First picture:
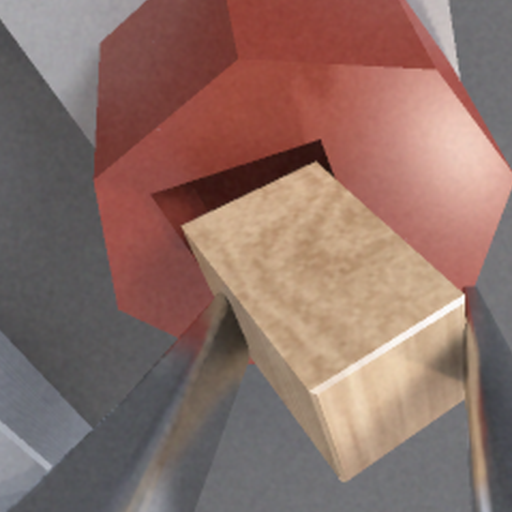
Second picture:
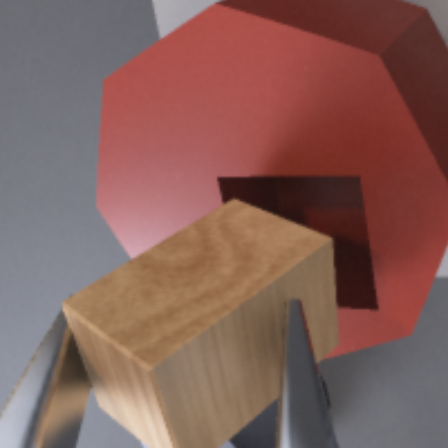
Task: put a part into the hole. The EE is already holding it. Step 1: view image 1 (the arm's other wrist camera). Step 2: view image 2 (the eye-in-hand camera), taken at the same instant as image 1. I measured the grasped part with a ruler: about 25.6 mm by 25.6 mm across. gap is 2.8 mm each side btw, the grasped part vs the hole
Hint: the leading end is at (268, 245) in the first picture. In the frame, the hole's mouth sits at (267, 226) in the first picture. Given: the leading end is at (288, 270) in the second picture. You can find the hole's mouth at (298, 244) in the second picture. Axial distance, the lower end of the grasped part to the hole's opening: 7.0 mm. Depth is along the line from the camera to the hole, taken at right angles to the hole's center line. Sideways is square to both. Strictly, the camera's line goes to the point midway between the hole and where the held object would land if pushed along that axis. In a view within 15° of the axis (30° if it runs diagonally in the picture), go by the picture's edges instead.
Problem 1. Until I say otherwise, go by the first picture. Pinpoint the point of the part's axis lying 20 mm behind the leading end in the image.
(323, 307)
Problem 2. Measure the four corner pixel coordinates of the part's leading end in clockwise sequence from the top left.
(184, 225), (311, 164), (335, 260), (227, 319)
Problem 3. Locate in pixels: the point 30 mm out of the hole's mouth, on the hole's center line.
(291, 348)
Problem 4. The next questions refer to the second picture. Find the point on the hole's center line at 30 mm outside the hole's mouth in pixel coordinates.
(238, 330)
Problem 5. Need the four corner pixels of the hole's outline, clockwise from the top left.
(216, 176), (360, 175), (378, 310), (247, 301)
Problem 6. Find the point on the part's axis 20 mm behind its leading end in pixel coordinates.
(216, 322)
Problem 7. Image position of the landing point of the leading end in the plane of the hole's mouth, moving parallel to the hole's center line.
(300, 252)
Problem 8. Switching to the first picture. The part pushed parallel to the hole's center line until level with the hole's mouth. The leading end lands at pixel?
(263, 219)
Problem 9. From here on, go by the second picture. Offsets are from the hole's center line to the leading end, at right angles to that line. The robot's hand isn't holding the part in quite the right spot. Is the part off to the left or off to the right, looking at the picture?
It's off to the right.
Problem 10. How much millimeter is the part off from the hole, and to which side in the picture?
1 mm to the right
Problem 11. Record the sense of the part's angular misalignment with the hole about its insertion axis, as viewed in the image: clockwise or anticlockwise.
clockwise
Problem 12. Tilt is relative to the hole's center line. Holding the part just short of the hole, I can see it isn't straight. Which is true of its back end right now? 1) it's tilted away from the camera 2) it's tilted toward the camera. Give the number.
1
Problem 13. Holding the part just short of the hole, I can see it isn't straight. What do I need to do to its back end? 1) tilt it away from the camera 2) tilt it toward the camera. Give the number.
2
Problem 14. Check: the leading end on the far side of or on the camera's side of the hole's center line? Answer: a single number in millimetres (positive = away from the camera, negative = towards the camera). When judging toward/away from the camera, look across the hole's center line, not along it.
1
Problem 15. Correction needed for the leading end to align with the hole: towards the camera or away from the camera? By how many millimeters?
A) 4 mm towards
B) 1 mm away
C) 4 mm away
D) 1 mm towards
D
